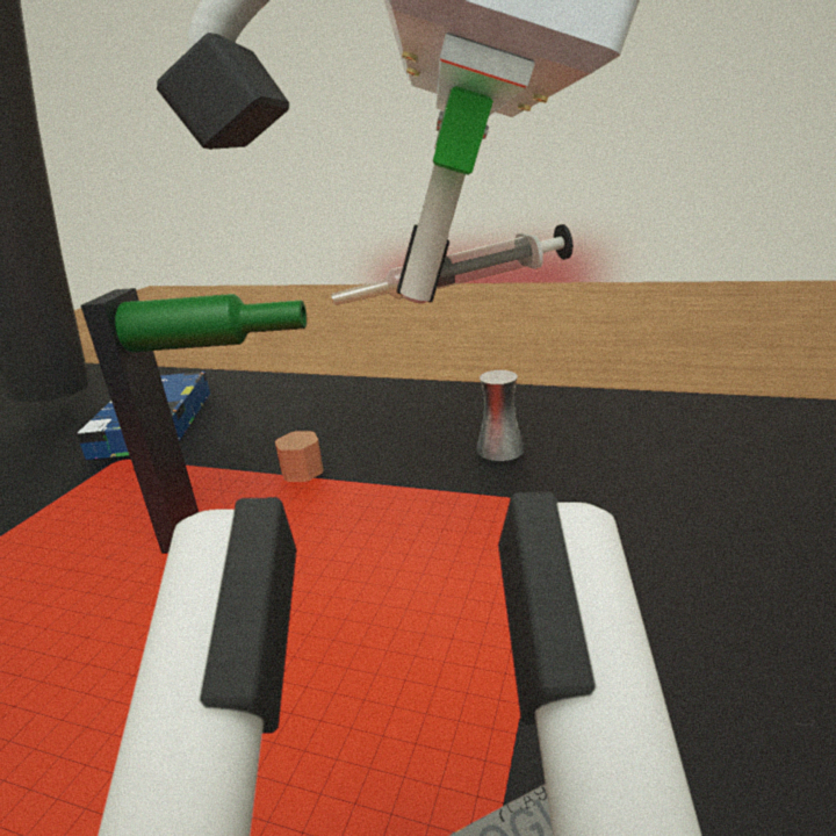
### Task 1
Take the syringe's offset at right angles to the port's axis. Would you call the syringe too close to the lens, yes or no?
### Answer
Yes

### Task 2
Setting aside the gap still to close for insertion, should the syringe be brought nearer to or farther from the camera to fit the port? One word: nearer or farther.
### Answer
farther

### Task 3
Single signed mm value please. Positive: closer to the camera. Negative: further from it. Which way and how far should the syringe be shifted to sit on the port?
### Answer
-4.2

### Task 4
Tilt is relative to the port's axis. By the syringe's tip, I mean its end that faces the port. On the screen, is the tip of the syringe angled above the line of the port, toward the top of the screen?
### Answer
No

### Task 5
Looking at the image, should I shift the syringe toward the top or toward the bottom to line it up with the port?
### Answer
Shift it toward the bottom of the image.

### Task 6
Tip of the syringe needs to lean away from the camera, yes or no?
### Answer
Yes

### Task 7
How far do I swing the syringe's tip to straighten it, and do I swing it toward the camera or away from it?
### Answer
15°, away from the camera
